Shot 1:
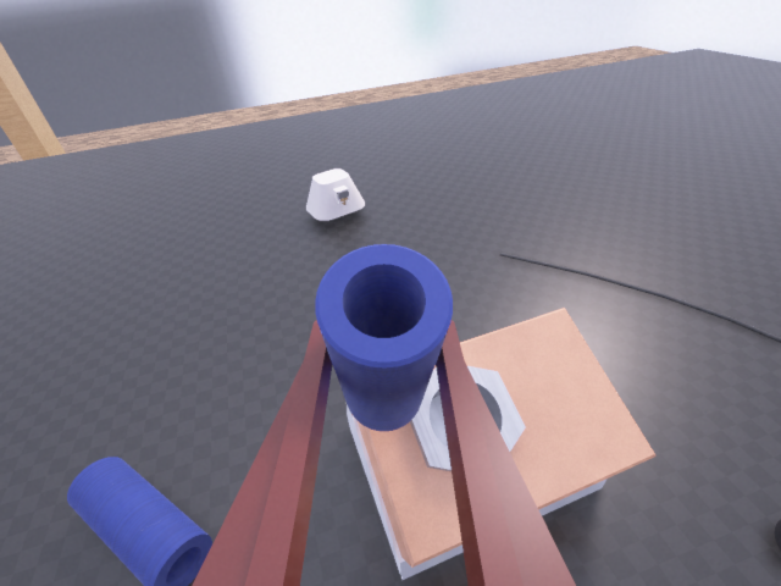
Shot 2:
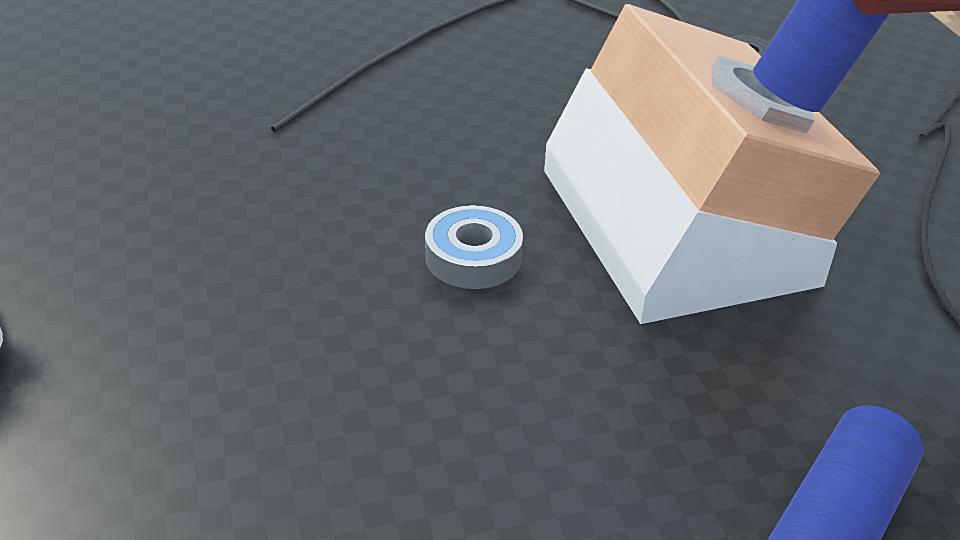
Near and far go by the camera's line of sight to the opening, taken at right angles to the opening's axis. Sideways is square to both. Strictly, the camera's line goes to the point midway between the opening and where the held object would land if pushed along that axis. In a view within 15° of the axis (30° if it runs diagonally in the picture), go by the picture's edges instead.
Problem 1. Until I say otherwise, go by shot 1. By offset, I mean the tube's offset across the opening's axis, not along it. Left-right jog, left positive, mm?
-32.2 mm
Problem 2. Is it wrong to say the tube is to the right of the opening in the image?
Yes
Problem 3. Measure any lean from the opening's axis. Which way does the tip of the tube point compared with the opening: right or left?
Right
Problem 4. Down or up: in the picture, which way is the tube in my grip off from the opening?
up
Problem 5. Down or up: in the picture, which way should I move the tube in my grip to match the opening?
down
